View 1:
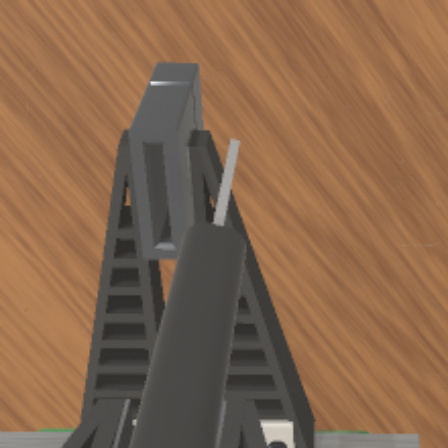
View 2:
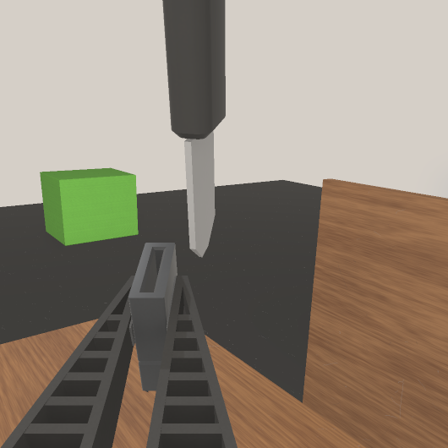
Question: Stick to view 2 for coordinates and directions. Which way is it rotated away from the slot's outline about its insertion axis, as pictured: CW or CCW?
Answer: CW
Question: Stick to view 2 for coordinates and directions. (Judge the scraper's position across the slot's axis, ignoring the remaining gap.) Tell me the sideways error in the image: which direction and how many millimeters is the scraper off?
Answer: Right, 17 mm
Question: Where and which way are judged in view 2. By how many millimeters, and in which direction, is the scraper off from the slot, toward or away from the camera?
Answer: 5 mm away from the camera
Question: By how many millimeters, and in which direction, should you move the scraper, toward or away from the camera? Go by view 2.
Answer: 5 mm toward the camera
